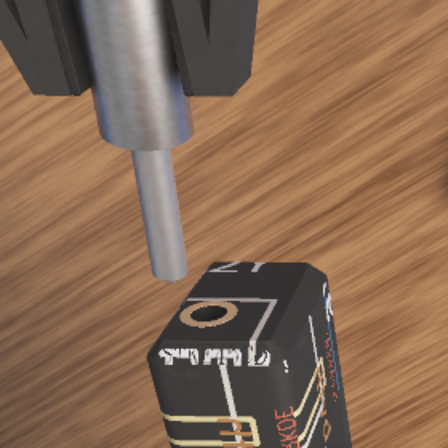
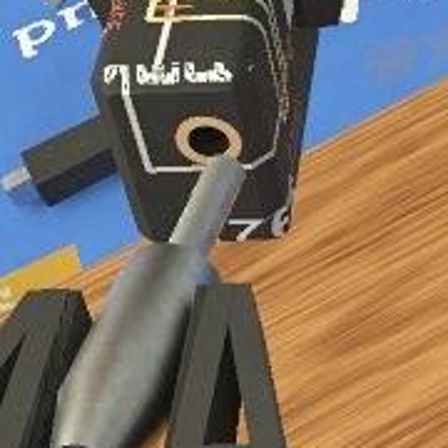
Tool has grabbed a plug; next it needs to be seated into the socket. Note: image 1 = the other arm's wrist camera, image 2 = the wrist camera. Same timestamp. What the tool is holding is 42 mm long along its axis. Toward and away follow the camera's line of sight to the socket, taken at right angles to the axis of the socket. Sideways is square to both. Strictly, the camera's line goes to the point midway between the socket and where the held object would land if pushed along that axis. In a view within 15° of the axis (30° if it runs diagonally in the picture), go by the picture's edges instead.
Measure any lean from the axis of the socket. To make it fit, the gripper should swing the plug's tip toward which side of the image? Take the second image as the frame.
Left

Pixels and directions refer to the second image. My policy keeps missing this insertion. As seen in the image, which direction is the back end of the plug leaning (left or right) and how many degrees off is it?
Left, 9 degrees

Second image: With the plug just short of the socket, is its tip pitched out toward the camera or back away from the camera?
Back away from the camera

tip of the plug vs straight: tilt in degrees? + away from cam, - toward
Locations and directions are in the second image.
+4°

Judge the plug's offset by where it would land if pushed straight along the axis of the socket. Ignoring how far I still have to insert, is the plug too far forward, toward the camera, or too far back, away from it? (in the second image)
It's too far forward.
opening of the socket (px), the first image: (208, 313)
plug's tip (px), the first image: (170, 275)
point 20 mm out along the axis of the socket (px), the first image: (172, 149)
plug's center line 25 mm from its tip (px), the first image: (136, 63)
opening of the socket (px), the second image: (208, 141)
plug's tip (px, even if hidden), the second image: (227, 167)
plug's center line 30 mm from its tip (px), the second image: (132, 370)
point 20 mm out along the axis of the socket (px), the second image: (178, 282)
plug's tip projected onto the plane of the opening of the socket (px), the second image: (234, 131)
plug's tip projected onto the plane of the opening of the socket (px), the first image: (181, 318)

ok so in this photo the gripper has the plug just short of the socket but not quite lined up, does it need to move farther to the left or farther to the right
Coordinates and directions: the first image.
farther to the right

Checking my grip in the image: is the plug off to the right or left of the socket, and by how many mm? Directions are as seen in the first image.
Left, 3 mm
